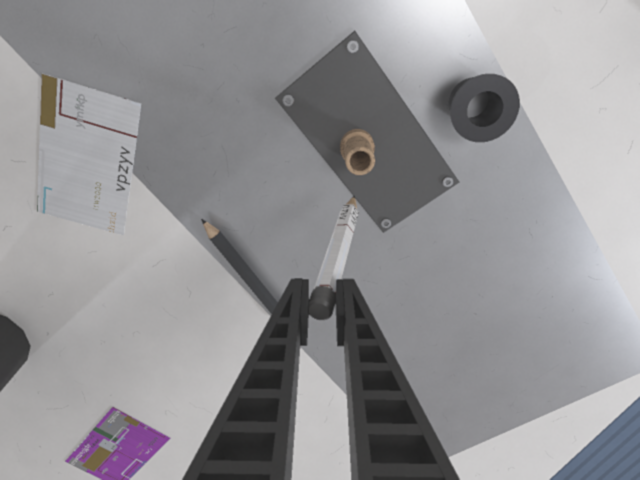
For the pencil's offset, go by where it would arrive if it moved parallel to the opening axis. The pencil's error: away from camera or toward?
Away from the camera.
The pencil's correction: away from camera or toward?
Toward the camera.
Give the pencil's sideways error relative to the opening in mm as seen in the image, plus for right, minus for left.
-6 mm
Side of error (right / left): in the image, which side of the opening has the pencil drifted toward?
Left
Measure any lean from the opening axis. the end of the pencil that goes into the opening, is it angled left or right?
right
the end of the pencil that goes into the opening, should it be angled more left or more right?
left
